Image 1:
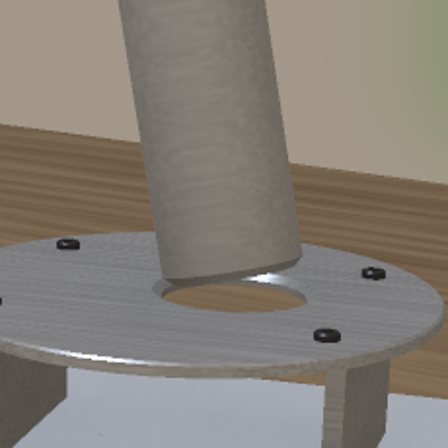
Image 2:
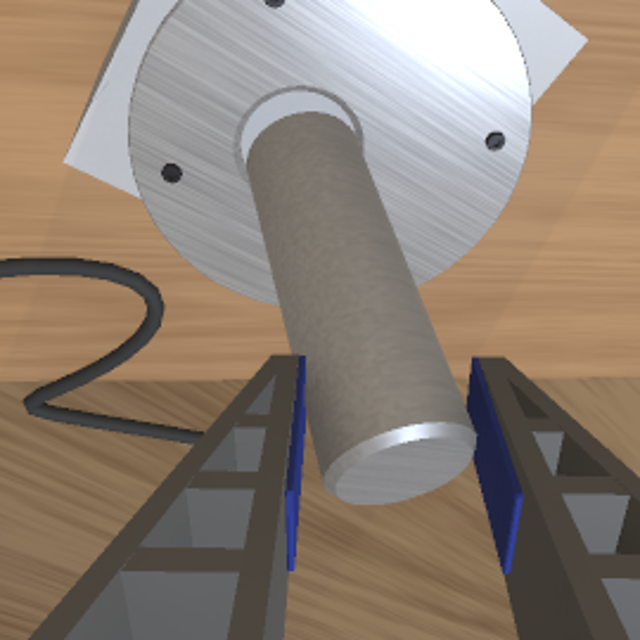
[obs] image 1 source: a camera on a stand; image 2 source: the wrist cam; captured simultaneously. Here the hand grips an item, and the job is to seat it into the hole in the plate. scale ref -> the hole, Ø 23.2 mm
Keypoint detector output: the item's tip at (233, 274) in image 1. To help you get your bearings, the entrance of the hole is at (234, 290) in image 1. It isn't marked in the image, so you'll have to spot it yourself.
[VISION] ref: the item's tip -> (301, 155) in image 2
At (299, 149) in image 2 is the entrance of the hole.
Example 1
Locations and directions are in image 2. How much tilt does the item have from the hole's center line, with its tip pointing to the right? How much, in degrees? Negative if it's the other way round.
-6

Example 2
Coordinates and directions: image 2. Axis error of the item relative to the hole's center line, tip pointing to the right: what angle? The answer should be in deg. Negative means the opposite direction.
-6

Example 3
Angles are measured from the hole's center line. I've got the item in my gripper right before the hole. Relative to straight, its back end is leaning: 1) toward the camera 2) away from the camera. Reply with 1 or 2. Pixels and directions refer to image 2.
2

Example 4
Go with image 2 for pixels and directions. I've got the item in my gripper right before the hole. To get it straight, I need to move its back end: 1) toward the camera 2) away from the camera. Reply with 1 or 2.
1

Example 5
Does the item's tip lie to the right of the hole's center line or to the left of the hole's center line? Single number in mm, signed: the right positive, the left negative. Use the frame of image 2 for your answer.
0

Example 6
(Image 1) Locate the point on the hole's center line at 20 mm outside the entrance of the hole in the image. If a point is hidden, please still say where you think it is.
(239, 164)

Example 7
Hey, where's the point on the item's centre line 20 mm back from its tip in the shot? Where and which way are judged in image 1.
(214, 147)

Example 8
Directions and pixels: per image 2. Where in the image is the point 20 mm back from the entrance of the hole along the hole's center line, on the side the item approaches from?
(307, 201)

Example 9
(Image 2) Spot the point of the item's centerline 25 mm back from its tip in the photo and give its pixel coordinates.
(331, 246)

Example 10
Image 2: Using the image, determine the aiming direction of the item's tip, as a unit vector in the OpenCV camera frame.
[-0.23, -0.77, 0.60]

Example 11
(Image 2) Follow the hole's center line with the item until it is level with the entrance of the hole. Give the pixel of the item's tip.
(300, 149)

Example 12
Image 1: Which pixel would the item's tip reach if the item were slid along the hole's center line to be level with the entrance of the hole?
(233, 290)

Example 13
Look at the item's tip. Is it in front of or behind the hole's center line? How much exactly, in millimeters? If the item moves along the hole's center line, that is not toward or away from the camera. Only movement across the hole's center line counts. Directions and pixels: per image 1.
0 mm
